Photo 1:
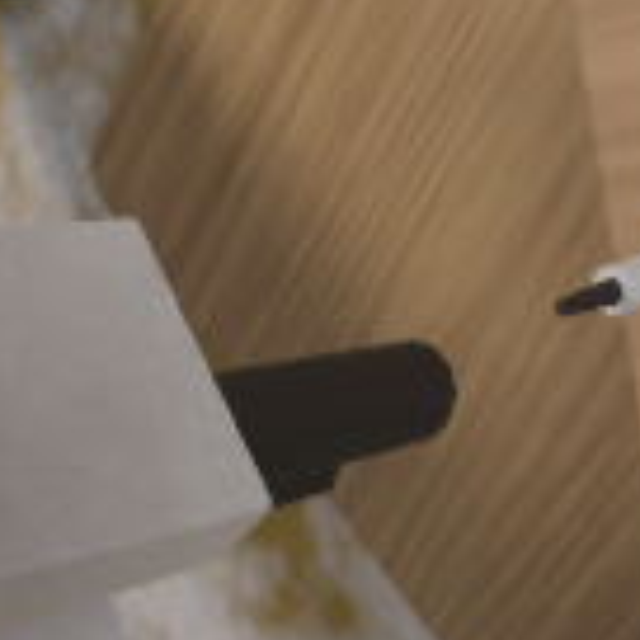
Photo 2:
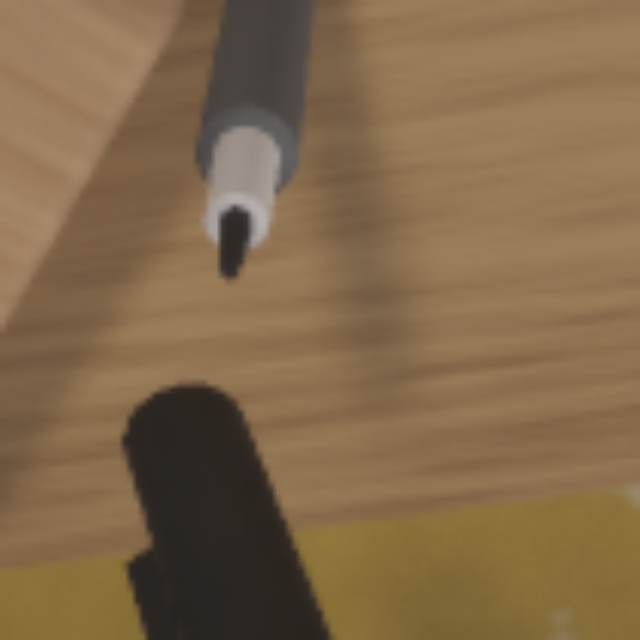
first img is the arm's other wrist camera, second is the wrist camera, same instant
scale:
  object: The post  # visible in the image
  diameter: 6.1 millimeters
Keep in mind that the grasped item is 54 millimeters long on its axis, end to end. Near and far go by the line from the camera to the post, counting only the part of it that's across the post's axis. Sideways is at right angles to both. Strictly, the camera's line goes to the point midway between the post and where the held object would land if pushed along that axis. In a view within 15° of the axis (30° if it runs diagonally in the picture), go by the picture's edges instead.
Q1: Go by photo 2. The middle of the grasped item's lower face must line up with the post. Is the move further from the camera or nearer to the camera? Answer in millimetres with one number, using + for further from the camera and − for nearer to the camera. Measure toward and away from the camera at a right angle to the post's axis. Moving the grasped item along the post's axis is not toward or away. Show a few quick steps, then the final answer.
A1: Photo 2: leading end at [184, 434], post at [229, 270]
Photo 1: leading end at [412, 390], post at [561, 308]
Let g be the gap along the axis, d the offset away from photo 2's camera, and s the offset to the right in photo 2
s ≈ -1.5 mm
In photo 2 it looks 12.6 mm out along the axis: 0.47 g + 0.88 d + 0.01 s = 12.6
In photo 1 it looks 15.2 mm out along the axis: 0.66 g - 0.14 d - 0.74 s = 15.2
Solving: g = 21.9 mm, d = 2.6 mm
Final answer: -2.6
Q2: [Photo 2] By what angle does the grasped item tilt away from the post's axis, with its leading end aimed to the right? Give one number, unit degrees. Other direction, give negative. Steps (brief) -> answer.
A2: Leading end at [184, 434]
20 mm back along its center line: [240, 594]
If it were straight, that would be at [157, 594]
The difference has a component of 81.6 px to the right
At about 14.99 px/mm, that's 81.6 / 14.99 = 5.4 mm
Its tail end leans asin(5.4 / 20) = 16° that way, so its leading end points to the left
Final answer: -16
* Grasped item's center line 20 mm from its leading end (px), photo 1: [281, 420]
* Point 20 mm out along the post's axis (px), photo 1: [426, 353]
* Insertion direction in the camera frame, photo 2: [0.03, -0.61, 0.79]
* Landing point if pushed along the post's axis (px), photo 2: [207, 294]
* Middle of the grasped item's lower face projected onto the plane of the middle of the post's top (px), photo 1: [562, 336]
